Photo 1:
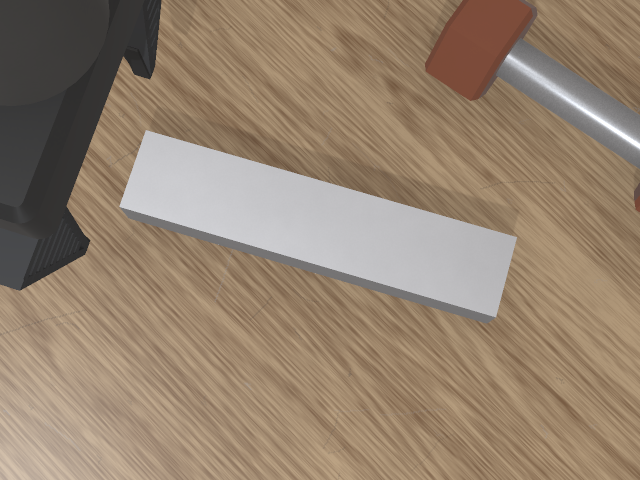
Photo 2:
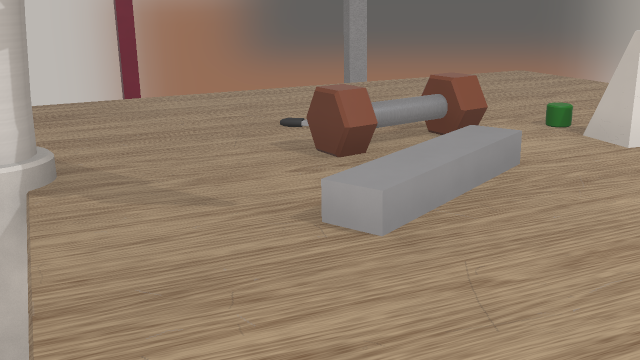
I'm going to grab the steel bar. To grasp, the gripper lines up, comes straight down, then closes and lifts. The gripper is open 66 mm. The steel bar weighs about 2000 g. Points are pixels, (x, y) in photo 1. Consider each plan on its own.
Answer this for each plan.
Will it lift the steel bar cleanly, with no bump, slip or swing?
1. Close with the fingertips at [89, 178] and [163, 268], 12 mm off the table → No
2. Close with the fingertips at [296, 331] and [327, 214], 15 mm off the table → No
